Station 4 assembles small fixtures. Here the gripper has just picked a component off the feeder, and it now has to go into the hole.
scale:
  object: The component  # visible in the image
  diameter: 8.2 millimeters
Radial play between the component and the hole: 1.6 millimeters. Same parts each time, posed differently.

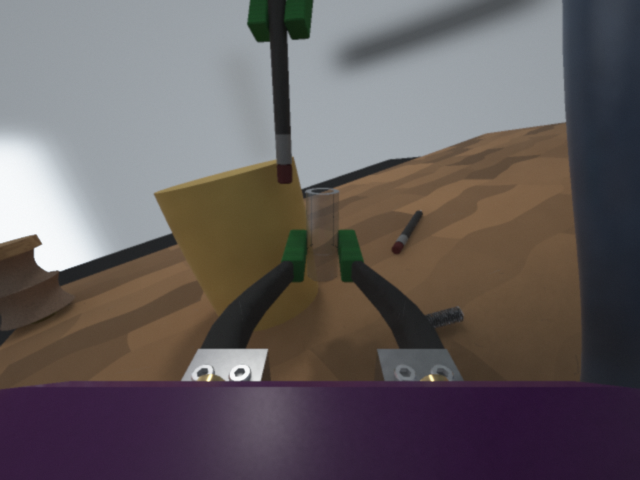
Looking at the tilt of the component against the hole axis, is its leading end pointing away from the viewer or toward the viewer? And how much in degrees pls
0 deg

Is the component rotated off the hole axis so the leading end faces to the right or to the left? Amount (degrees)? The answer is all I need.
0 deg

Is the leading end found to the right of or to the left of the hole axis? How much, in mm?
Left, 19.0 mm

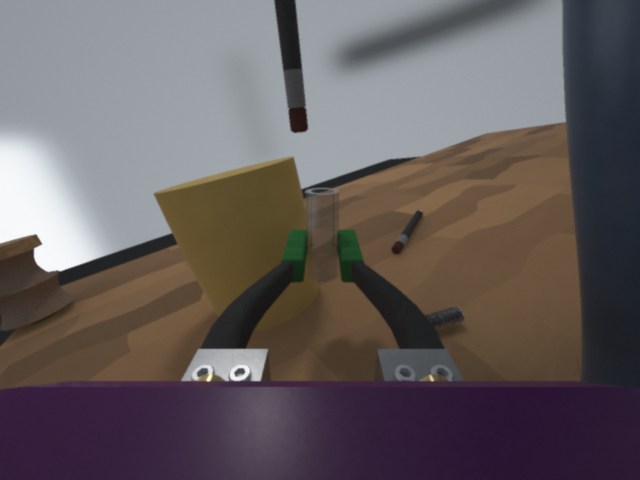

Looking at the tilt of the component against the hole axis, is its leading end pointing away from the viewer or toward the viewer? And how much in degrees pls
Away, 7 deg

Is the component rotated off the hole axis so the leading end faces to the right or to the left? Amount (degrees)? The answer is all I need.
Right, 5 deg

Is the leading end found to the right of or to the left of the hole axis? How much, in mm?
Left, 10.5 mm

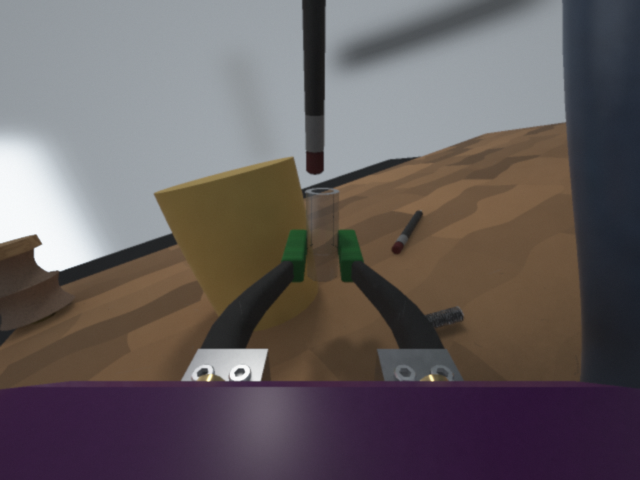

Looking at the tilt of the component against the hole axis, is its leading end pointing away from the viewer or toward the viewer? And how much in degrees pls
Away, 12 deg

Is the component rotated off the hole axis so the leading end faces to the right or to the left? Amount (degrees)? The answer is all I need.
0 deg

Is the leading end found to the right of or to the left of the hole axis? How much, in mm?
Left, 3.5 mm

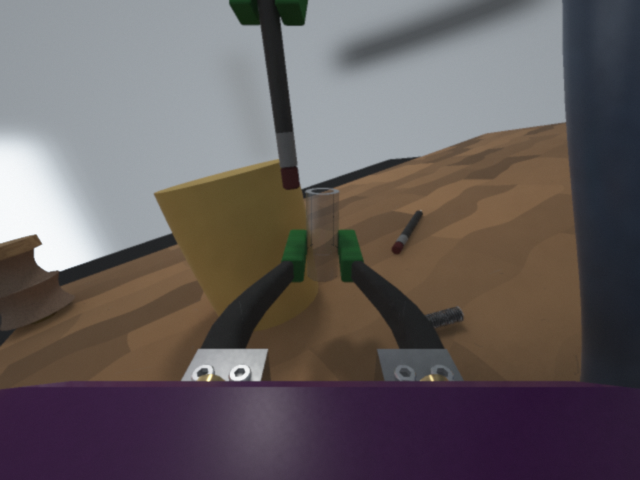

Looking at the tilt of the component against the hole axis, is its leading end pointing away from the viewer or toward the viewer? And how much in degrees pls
Toward, 2 deg

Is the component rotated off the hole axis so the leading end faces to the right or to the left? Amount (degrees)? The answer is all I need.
Right, 5 deg

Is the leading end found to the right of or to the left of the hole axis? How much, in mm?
Left, 14.7 mm

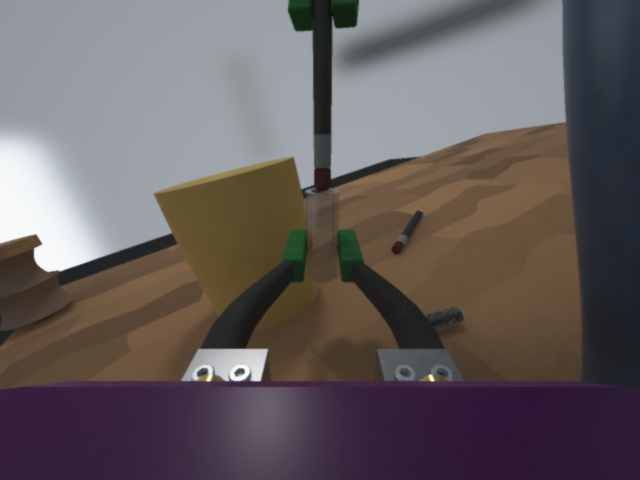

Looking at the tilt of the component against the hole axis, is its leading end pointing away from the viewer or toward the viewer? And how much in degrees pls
0 deg

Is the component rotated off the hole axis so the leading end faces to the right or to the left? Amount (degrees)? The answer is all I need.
0 deg

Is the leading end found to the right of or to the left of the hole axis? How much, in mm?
0.0 mm

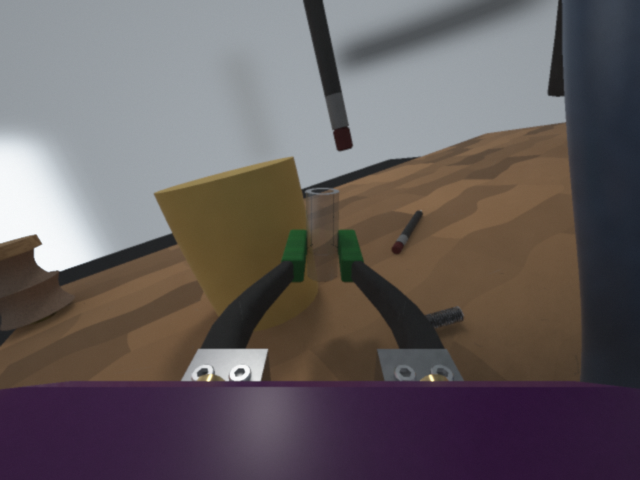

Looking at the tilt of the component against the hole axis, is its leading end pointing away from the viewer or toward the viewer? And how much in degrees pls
Toward, 2 deg

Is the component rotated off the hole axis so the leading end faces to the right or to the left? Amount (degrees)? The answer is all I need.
Right, 14 deg

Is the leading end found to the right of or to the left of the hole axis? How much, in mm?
Right, 10.9 mm

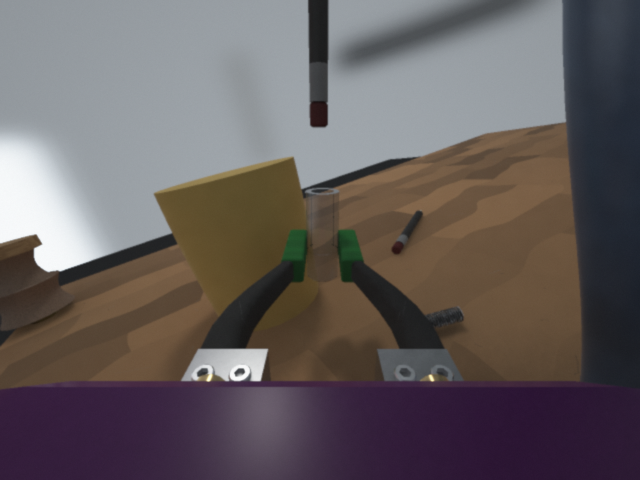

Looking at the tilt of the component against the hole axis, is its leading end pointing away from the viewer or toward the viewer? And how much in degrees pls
0 deg

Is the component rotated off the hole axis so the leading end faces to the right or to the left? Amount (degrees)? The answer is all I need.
0 deg

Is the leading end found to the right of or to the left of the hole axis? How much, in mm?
Left, 1.7 mm

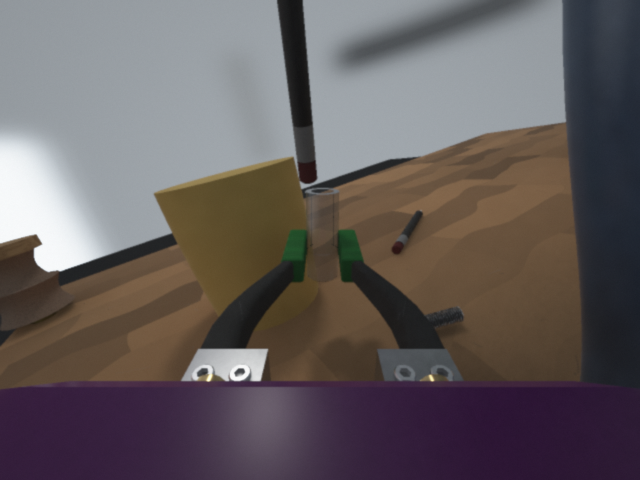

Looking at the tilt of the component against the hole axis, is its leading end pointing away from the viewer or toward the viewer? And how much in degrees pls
Away, 17 deg

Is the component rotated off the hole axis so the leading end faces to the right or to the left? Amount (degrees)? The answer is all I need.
Right, 4 deg

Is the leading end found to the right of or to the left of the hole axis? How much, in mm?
Left, 6.5 mm
